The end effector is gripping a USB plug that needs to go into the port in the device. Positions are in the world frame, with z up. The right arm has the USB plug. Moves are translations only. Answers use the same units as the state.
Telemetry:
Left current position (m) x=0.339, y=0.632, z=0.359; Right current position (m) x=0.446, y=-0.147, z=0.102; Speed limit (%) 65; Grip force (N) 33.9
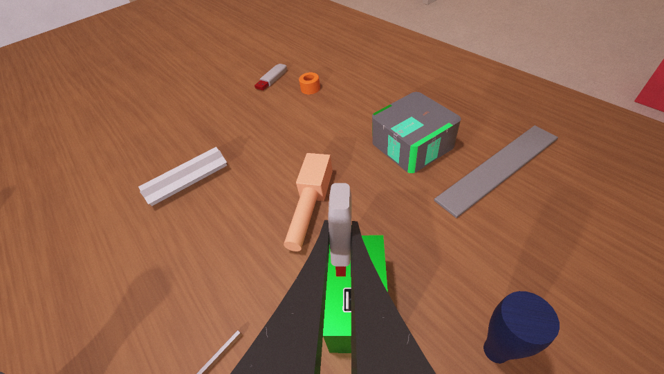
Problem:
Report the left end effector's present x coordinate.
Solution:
0.339

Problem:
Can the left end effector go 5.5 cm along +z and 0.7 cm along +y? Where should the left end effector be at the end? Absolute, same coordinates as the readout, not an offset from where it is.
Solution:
x=0.339, y=0.639, z=0.414
